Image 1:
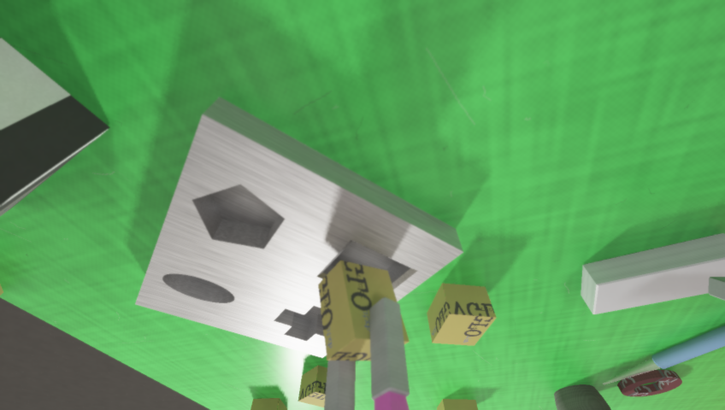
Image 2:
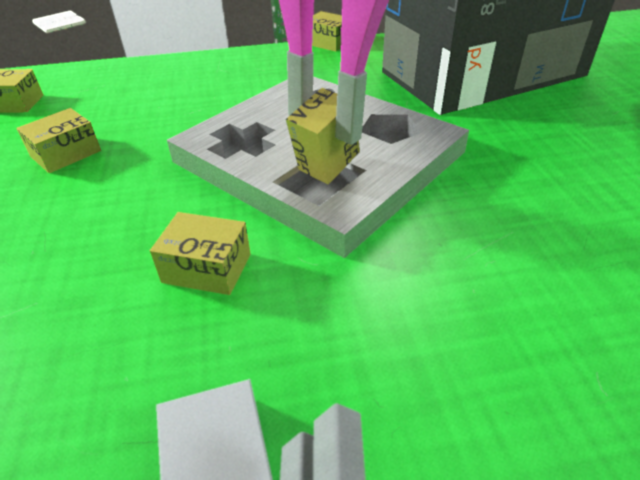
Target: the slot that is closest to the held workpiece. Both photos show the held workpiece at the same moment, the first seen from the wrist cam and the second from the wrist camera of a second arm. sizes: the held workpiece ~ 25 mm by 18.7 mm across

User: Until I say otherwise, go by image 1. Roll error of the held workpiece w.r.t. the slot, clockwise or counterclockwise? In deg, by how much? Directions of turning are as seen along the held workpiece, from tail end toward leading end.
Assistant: 1° clockwise
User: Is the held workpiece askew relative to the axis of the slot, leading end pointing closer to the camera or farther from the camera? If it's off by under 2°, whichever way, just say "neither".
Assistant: Closer
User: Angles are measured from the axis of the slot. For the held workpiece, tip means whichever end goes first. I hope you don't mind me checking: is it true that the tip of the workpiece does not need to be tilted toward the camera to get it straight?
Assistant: Yes
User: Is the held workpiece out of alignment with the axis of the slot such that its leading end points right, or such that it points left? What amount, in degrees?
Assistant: 12° left
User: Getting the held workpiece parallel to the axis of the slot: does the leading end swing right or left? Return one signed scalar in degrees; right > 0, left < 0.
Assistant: 12
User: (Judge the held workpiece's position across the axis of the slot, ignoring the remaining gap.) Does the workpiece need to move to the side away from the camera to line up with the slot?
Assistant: Yes
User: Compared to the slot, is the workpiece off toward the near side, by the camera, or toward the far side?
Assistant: Toward the near side, 4 mm.
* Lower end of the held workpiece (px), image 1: [353, 277]
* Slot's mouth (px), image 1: [366, 273]
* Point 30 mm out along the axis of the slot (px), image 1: [367, 337]
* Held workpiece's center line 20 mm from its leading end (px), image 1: [362, 321]
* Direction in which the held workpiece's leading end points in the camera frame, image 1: [-0.20, -0.71, 0.68]
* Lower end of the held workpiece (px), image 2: [329, 161]
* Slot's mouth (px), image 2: [319, 176]
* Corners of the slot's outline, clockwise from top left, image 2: [277, 181], [321, 153], [361, 170], [318, 202]
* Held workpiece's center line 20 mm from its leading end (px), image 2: [323, 129]
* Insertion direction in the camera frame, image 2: [0.02, 0.74, 0.67]
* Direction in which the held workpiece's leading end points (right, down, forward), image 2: [0.15, 0.59, 0.80]
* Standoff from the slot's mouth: 5 mm
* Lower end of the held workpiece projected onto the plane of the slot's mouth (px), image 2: [329, 169]
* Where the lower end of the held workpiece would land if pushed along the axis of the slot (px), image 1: [353, 268]
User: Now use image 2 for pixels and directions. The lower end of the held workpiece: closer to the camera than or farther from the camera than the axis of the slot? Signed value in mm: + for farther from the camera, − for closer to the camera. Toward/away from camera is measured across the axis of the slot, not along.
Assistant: 5
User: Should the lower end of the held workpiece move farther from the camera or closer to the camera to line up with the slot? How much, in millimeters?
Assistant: 5 mm closer
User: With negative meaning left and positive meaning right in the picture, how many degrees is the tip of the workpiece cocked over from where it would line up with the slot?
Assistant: 7°
